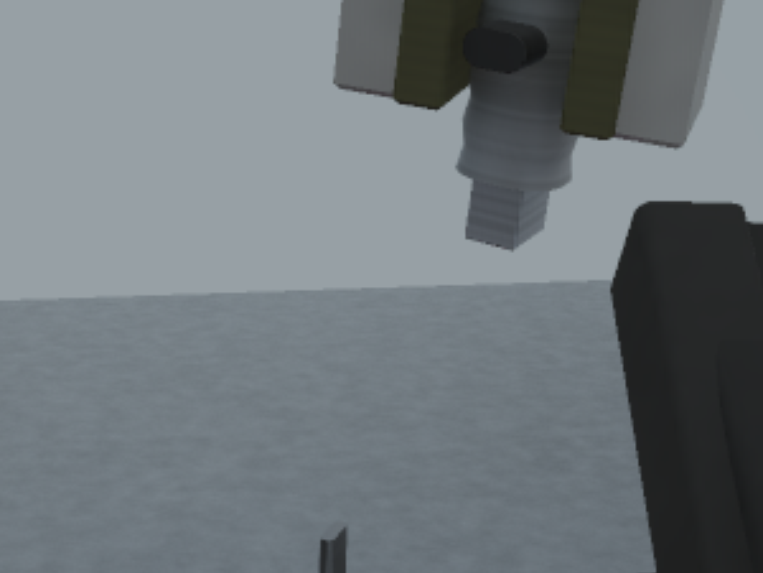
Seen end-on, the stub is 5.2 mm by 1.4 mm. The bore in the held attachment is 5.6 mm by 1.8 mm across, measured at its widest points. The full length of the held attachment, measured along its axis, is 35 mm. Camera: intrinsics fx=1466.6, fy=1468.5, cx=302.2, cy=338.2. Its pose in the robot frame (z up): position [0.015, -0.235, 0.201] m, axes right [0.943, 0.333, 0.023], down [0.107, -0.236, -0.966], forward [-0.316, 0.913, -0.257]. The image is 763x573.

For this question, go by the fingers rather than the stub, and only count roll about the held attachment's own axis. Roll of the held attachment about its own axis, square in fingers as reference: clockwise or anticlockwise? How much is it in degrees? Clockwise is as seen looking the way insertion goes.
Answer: Clockwise, 9°
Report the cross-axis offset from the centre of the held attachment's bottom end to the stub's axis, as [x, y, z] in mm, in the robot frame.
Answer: [-4.4, -52.2, 0.0]
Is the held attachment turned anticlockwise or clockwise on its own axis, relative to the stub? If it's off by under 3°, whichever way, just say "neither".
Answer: Clockwise
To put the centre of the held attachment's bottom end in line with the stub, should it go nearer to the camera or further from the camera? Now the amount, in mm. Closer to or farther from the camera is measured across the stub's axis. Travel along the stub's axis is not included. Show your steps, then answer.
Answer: Leading end at (504, 234), stub at (333, 530)
Gap along the axis ≈ 20.1 mm
Pushed straight on, it lands at (495, 390)
Its miss has a component of 145.8 px further from the camera
Scale that way ≈ 2.94 px/mm
Offset = 145.8 / 2.94 = 49.6 mm
=> Nearer, 49.6 mm
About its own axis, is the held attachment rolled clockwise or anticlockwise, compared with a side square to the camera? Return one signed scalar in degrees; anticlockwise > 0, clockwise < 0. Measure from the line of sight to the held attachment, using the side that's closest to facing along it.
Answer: -19
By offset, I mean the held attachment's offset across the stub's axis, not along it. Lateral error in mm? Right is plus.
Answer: 16.8 mm
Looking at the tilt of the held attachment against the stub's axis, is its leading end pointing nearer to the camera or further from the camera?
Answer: Further
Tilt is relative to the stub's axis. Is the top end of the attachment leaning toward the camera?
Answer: Yes
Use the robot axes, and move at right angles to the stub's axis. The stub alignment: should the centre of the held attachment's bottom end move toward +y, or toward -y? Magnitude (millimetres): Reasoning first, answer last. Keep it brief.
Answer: Move to the right ≈ -16.8 mm, along [0.97, 0.24, 0.00]
Move further from the camera ≈ -49.6 mm, along [-0.24, 0.97, 0.00]
y: -16.8 × 0.24 + -49.6 × 0.97 = -52.1 mm
=> -y, 52.1 mm
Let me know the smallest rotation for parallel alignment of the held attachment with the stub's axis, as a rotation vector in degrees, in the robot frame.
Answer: [-7, -7, 0]
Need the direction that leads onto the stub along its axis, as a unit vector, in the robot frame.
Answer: [0.00, 0.00, -1.00]
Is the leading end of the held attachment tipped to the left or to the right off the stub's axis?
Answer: Left
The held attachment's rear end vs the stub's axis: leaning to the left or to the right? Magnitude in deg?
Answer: Right, 5°
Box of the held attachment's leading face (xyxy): [463, 217, 544, 252]
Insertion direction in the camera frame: [-0.02, 0.97, 0.26]
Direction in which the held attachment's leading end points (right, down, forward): [-0.09, 0.91, 0.40]
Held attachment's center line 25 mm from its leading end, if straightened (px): (516, 28)
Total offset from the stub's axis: 52.4 mm
